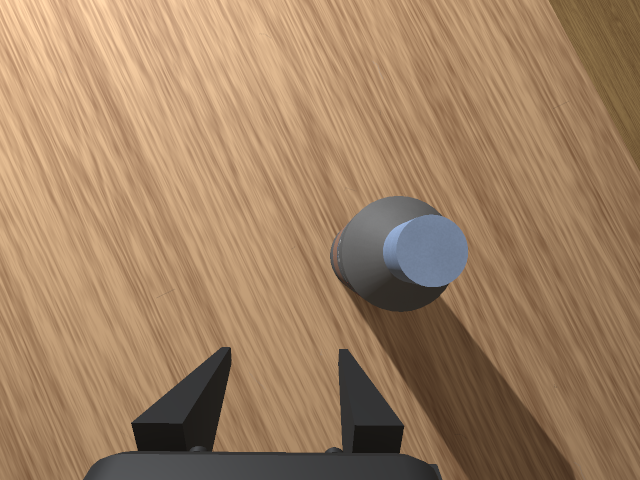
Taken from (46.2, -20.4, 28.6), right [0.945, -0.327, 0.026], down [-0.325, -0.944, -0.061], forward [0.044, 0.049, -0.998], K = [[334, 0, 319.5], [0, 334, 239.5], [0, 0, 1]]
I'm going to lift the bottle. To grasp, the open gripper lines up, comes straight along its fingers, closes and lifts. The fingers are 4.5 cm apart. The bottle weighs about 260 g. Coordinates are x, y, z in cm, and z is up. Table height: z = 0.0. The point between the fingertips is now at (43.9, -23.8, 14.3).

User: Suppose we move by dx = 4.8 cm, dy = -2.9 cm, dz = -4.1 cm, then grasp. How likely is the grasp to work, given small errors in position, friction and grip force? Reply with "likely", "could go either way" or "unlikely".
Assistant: unlikely
